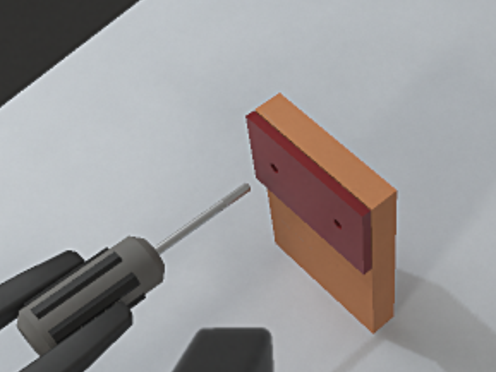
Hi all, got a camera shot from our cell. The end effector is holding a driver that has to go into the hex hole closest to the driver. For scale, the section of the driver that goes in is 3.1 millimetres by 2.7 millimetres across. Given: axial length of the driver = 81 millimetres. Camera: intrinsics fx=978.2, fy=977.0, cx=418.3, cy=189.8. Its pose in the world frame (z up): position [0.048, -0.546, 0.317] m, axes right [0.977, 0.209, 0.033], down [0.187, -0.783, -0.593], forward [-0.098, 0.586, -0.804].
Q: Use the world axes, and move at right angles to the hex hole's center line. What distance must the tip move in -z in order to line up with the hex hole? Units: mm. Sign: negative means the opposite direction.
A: -0.5

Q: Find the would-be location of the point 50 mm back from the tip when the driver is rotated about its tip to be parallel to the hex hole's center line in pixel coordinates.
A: [118, 278]

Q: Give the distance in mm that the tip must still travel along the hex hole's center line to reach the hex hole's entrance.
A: 10.5 mm

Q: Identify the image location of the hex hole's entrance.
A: [274, 168]

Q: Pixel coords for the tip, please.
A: [248, 186]

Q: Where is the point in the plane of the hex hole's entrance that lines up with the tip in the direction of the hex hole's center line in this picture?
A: [273, 168]

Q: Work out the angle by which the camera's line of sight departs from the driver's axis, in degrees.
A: 72°

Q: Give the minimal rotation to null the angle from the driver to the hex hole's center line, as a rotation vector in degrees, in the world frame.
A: [0, 0, 0]

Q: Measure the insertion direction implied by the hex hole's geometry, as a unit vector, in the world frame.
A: [0.54, 0.84, 0.00]

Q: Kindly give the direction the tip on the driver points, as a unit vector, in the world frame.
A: [0.54, 0.84, 0.00]

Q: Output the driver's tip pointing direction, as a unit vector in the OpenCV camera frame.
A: [0.71, -0.56, 0.44]

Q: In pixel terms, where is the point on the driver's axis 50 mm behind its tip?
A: [118, 278]

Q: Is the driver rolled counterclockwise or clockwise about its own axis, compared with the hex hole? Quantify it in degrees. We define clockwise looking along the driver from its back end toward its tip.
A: Hard to tell from this view: somewhere between 29° clockwise and 53° counterclockwise. I'd look again from closer, or from another side.

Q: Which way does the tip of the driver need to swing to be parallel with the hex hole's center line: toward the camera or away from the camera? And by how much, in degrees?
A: 0°
